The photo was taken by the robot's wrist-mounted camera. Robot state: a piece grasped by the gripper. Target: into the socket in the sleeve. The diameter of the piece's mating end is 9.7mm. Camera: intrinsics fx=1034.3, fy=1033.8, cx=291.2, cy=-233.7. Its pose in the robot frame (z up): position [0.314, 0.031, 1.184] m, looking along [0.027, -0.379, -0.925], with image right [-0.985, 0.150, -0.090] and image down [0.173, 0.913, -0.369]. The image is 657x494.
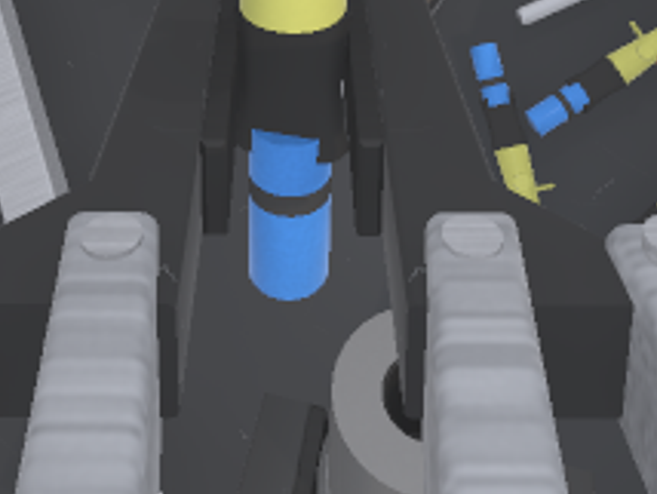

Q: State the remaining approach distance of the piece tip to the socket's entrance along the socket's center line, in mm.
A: 24.8 mm
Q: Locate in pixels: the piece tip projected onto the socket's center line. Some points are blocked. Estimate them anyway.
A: (442, 273)
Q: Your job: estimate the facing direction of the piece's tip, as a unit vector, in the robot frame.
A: [0.19, 0.75, -0.64]
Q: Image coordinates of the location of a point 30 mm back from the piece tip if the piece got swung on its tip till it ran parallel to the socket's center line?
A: (289, 87)
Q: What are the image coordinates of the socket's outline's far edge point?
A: (428, 354)
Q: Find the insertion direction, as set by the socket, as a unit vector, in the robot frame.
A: [0.17, 0.63, -0.76]
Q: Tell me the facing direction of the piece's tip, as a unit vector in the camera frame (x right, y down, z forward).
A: [-0.01, 0.95, 0.31]
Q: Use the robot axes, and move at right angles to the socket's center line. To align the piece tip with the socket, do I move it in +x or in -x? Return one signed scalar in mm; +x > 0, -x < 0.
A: -18.2
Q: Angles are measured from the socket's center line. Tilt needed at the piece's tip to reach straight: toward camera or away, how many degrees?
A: Away, 10.0°
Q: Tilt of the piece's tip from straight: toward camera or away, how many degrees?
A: Toward, 10.0°
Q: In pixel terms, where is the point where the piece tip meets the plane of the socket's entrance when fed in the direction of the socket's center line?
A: (287, 391)
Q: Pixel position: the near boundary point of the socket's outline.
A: (428, 438)
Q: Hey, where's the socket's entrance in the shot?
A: (428, 395)
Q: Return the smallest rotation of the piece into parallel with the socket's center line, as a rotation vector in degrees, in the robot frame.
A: [-10, 2, -1]
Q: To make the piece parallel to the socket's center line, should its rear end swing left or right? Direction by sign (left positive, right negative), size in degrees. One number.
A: -0.6
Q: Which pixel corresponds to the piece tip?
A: (288, 269)
